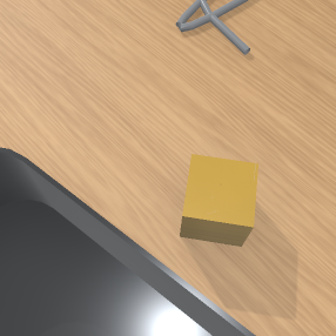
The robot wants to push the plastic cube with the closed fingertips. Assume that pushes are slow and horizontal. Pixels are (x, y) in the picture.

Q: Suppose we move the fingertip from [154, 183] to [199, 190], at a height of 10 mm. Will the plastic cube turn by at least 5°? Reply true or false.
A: true
